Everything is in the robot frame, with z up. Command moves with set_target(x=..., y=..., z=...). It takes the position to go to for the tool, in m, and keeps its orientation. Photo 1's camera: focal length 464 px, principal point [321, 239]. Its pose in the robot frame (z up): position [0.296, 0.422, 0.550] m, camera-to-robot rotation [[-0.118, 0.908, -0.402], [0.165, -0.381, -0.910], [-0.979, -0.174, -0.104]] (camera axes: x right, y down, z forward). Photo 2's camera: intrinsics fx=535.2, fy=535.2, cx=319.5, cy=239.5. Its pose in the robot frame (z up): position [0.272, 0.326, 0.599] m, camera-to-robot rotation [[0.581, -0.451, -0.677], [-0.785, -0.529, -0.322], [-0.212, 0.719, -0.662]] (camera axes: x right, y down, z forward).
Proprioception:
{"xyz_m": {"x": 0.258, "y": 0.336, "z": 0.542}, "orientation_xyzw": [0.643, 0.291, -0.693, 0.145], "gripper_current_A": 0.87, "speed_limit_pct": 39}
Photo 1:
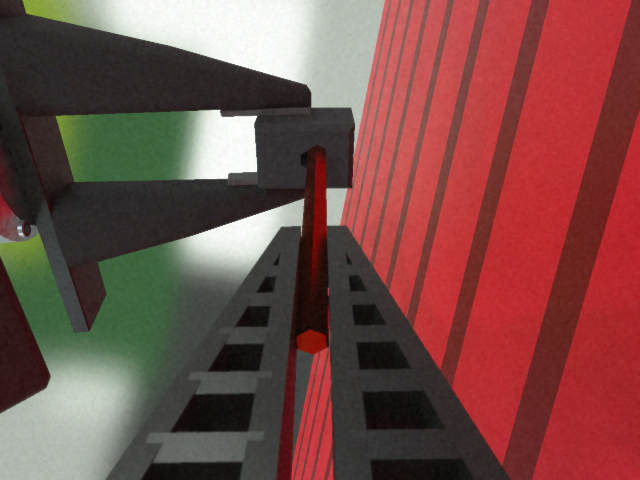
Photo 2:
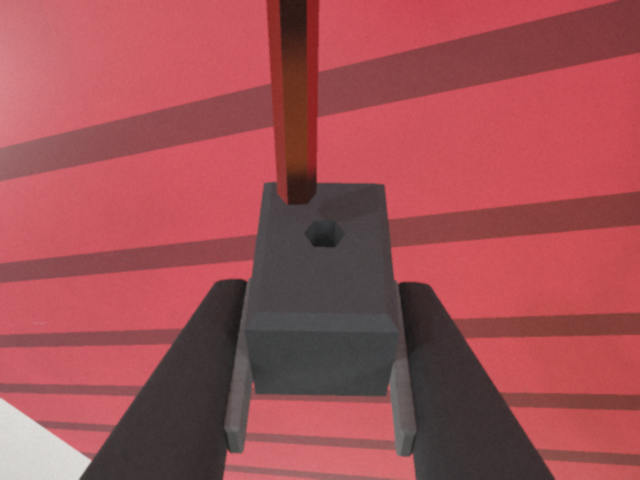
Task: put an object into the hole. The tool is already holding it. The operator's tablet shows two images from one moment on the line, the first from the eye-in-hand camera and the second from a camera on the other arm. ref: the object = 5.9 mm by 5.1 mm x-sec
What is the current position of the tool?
{"x": 0.258, "y": 0.336, "z": 0.542}

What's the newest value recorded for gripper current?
0.87 A

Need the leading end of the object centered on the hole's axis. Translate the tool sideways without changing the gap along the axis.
set_target(x=0.261, y=0.332, z=0.543)
